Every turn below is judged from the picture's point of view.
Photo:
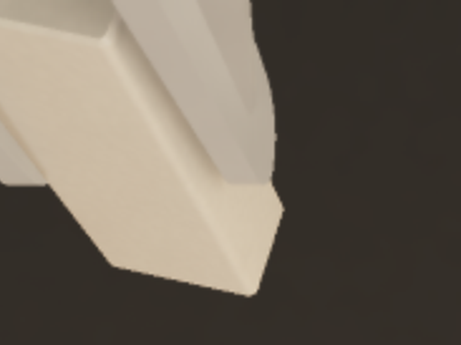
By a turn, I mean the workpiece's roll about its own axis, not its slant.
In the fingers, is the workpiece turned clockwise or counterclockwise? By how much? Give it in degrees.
clockwise, 13.2°
